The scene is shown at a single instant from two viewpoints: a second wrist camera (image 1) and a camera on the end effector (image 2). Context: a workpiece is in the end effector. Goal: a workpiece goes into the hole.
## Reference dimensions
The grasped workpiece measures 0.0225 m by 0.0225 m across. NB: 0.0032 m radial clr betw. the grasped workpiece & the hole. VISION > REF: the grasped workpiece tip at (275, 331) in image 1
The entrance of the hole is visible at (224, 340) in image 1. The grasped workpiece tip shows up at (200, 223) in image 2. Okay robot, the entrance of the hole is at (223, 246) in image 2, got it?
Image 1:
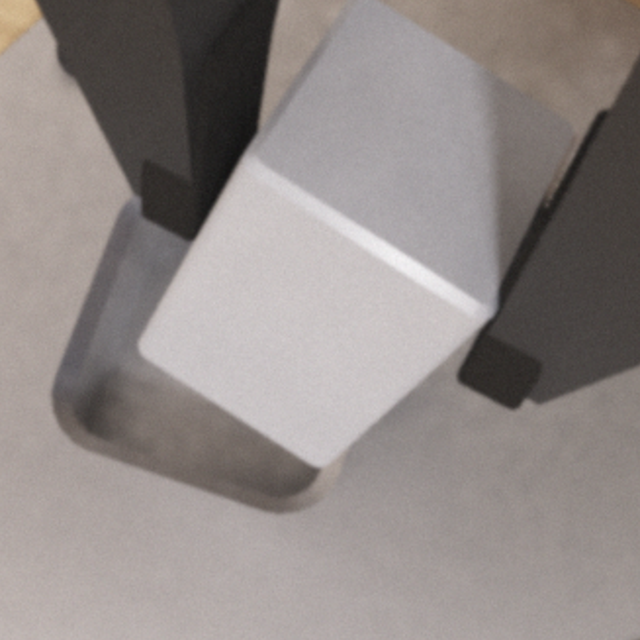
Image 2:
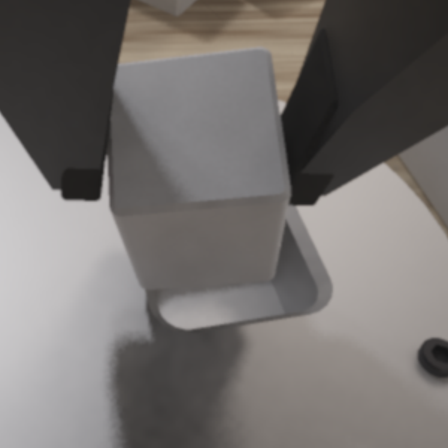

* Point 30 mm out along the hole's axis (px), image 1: (216, 248)
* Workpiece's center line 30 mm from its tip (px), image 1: (392, 180)
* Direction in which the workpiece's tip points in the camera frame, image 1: [-0.25, 0.42, 0.87]
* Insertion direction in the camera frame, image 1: [0.07, 0.28, 0.96]
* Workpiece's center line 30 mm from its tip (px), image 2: (193, 146)
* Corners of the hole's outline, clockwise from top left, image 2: (128, 197), (271, 177), (329, 300), (167, 327)
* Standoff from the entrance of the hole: 8.5 mm
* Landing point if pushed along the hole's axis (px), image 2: (194, 252)
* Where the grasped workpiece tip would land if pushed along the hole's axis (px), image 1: (274, 352)
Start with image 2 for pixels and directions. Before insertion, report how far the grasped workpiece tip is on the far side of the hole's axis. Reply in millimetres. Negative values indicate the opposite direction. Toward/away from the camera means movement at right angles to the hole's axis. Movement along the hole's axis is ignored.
-3.0
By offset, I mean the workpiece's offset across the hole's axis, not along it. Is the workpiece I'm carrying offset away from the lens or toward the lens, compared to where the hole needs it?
It's offset toward the lens.
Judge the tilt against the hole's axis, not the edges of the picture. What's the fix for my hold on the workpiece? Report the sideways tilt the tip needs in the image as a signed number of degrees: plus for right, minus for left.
-6°
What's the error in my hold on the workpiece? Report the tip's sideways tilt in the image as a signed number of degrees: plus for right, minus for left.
6°
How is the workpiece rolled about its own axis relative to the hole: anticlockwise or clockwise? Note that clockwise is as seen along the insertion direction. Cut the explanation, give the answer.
Clockwise
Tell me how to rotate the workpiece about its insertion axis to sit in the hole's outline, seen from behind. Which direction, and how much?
Counterclockwise, 11 degrees
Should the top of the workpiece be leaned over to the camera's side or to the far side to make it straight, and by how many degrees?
To the far side, 20 degrees.
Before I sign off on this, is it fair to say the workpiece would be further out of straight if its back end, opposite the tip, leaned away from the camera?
No
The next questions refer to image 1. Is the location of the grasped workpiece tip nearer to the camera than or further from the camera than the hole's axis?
Nearer
